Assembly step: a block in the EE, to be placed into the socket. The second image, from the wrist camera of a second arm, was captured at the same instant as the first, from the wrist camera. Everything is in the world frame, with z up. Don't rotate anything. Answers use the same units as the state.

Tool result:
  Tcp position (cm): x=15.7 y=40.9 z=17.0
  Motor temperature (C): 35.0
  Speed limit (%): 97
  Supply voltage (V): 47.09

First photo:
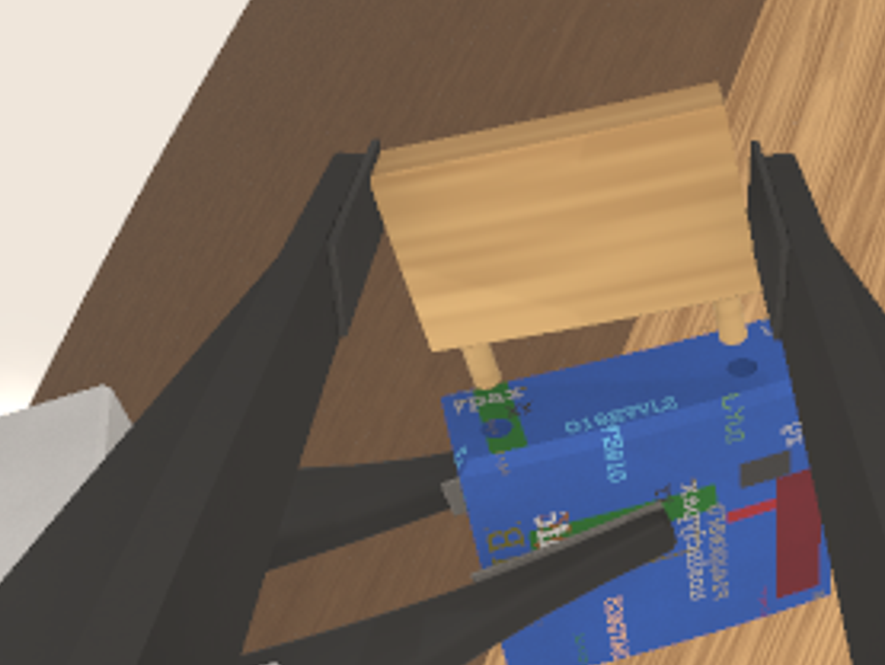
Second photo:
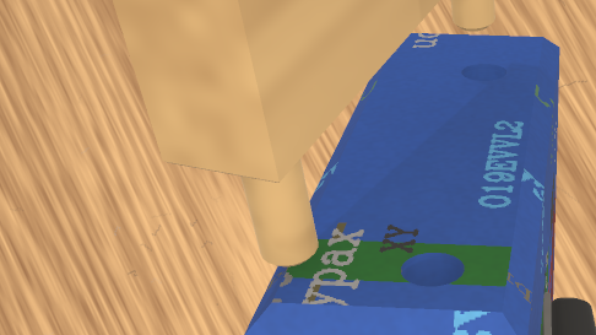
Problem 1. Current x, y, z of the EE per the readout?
x=15.7 y=40.9 z=17.0
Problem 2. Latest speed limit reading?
97%
